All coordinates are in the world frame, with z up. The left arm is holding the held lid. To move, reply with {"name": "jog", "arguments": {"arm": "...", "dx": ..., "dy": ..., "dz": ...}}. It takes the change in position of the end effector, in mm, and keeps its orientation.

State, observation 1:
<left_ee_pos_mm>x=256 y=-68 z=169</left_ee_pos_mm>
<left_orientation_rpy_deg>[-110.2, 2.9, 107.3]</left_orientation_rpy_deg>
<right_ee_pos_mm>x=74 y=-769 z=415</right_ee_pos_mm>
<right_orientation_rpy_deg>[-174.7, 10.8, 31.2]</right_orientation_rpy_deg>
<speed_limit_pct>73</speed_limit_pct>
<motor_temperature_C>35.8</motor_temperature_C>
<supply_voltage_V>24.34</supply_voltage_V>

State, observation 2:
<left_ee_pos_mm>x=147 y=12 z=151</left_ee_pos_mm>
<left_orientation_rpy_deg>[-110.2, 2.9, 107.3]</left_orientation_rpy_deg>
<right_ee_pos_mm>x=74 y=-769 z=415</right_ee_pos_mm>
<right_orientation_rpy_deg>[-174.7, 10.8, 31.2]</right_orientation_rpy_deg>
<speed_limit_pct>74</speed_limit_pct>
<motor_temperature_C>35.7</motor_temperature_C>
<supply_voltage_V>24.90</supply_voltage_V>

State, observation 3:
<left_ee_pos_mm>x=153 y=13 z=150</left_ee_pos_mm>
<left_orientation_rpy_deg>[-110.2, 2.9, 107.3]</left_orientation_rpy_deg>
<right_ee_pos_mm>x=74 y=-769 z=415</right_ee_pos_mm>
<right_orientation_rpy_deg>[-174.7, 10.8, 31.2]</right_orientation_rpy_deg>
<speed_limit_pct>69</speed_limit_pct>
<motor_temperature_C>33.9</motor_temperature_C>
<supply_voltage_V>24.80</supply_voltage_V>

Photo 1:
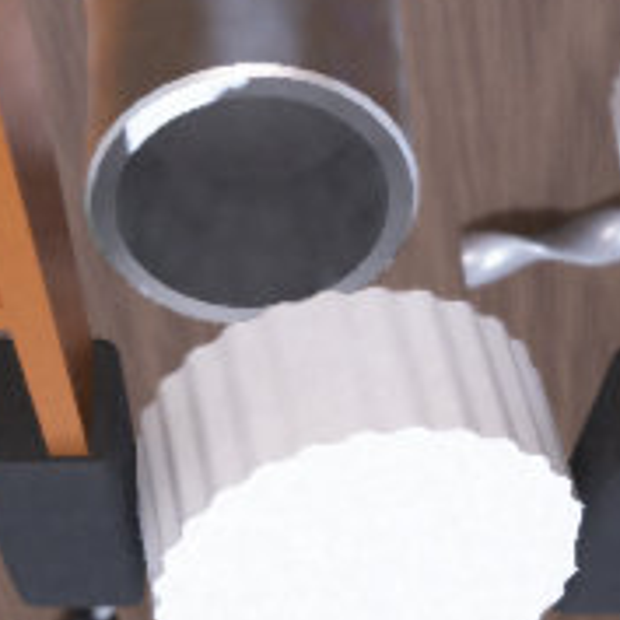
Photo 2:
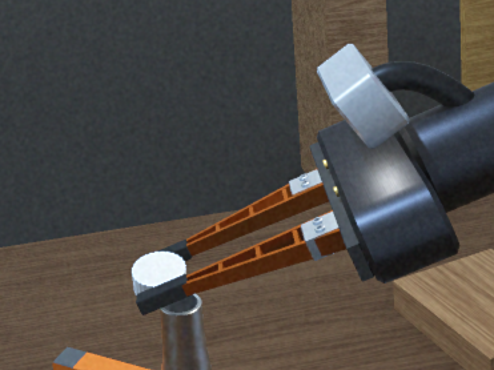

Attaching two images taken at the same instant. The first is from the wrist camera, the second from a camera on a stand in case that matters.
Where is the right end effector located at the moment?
x=74 y=-769 z=415

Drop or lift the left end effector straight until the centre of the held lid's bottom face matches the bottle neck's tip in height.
{"name": "jog", "arguments": {"arm": "left", "dx": 0, "dy": 0, "dz": -13}}

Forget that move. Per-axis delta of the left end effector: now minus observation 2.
x=6 y=1 z=-1

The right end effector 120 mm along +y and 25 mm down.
{"name": "jog", "arguments": {"arm": "right", "dx": 0, "dy": 120, "dz": -25}}
